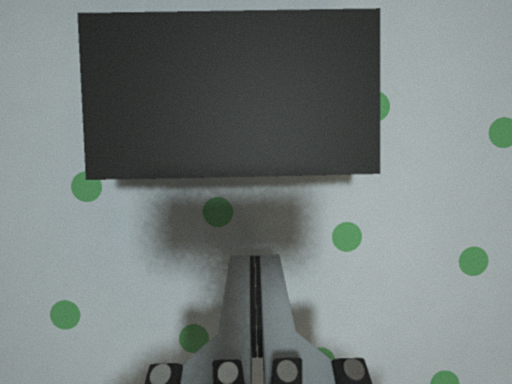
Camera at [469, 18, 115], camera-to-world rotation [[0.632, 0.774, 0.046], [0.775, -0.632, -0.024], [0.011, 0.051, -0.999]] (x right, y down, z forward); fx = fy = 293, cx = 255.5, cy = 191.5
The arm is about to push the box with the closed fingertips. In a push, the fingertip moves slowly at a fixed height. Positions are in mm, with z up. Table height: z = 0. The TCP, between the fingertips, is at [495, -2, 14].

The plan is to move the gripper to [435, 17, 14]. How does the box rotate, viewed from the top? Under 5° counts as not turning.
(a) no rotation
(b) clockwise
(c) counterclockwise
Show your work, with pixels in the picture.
The push goes from [255, 271] to [188, 101].
In the picture, it goes mostly up.
The center of mass is at [234, 104].
The push's line passes left of the center of mass.
Pushing up, left of the center of mass, turns it clockwise.
Answer: b

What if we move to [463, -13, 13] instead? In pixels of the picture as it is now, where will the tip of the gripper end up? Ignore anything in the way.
[175, 220]
